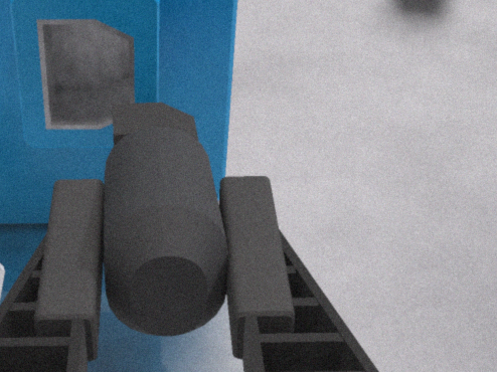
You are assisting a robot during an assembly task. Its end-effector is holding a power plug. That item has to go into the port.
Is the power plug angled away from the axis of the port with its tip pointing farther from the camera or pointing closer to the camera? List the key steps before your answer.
Tip at (154, 153)
30 mm back along its center line: (163, 239)
If it were straight, that would be at (156, 261)
The difference has a component of 20.9 px closer to the camera
At about 4.72 px/mm, that's 20.9 / 4.72 = 4.4 mm
Its tail end leans asin(4.4 / 30) = 8° that way, so its tip points farther from the camera
Answer: Farther
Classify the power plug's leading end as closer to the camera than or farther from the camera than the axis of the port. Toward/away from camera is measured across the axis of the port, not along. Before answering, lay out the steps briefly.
Tip at (154, 153), port at (87, 76)
Gap along the axis ≈ 8.0 mm
Pushed straight in, it lands at (154, 129)
Its miss has a component of 50.1 px farther from the camera
Scale that way ≈ 4.49 px/mm
Offset = 50.1 / 4.49 = 11.2 mm
Answer: Farther
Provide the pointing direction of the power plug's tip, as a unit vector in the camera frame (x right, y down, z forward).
[-0.04, -0.50, 0.86]
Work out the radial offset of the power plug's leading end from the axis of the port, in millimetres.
17.1 mm
